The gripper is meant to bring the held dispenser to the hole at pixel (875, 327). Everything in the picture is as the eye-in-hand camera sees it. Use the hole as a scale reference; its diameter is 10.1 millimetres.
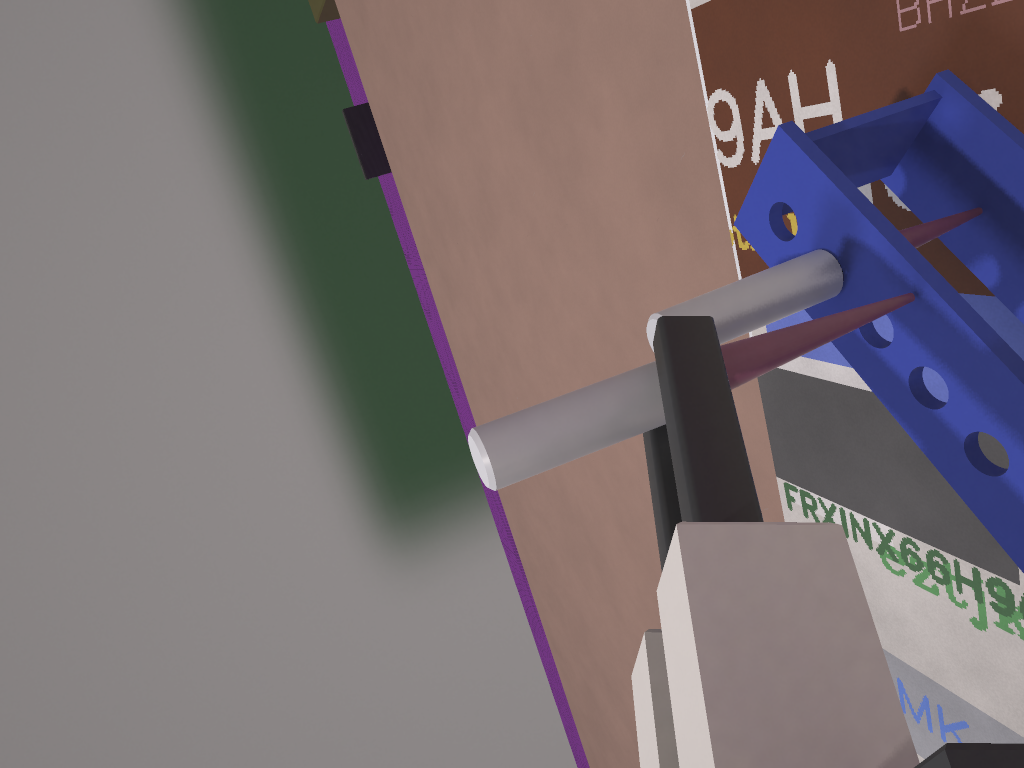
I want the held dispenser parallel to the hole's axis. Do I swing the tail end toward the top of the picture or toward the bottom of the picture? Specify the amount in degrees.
Down, 2°

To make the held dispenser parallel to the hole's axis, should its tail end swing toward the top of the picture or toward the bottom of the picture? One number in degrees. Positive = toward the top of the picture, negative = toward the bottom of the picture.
-2
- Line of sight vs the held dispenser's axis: 49°
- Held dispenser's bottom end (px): (911, 297)
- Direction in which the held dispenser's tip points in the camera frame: [0.92, -0.33, 0.23]

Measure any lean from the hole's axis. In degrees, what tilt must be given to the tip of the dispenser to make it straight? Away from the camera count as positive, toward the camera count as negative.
+3°

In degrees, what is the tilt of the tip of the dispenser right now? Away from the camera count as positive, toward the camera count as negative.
-3°
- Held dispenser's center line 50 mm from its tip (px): (706, 374)
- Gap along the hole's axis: 1 mm

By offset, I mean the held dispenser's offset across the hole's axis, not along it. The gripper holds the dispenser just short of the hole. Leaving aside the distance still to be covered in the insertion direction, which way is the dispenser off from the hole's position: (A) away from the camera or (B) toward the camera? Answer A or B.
B

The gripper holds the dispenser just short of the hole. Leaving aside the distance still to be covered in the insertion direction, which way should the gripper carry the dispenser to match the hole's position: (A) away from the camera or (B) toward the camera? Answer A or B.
A
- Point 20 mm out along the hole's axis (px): (806, 358)
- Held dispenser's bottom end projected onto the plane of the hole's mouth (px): (916, 294)
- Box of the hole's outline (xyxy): [858, 306, 893, 348]
